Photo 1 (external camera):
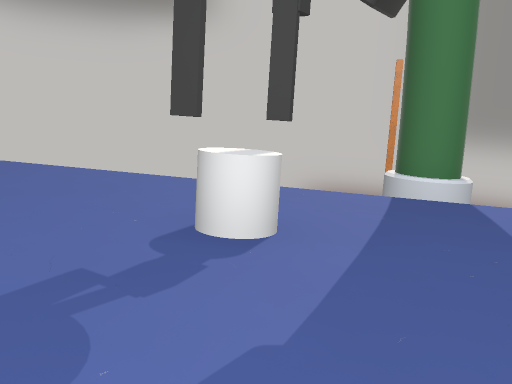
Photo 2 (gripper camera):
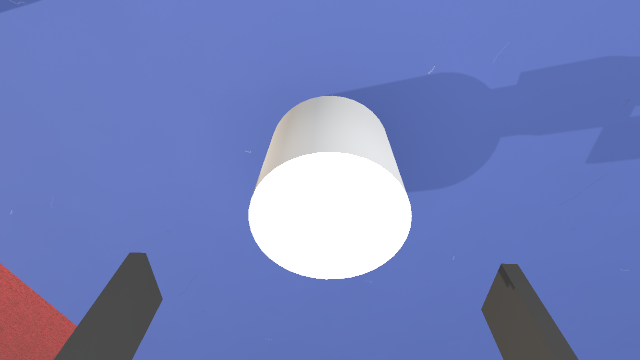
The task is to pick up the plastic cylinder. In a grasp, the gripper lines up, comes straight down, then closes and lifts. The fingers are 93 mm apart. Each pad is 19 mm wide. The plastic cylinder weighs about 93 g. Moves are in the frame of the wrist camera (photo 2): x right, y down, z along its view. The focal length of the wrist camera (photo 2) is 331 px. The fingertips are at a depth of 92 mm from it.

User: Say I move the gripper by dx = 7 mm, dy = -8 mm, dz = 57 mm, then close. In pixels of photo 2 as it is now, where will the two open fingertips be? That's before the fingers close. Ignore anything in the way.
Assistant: (234, 221) and (440, 227)

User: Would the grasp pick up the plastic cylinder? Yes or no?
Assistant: No
